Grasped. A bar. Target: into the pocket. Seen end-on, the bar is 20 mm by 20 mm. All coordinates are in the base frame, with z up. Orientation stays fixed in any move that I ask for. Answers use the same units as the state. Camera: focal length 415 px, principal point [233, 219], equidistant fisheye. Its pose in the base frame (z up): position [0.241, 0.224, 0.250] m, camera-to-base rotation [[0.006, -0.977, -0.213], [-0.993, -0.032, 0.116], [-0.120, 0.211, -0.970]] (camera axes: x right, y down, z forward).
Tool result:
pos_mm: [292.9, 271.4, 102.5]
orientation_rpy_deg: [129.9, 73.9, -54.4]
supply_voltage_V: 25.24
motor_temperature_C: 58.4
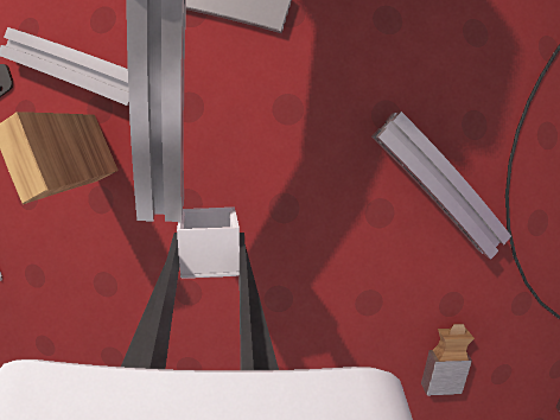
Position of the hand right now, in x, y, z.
[292.9, 271.4, 102.5]
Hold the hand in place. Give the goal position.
[292.9, 271.4, 102.5]
